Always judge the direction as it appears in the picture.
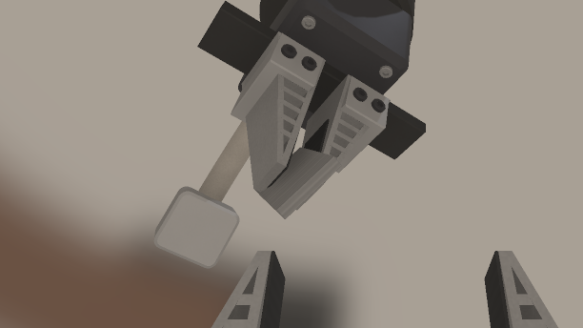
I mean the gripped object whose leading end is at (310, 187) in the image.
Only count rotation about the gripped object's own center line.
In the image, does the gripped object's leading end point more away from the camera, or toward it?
Toward
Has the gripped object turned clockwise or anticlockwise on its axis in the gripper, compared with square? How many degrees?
Clockwise, 20°
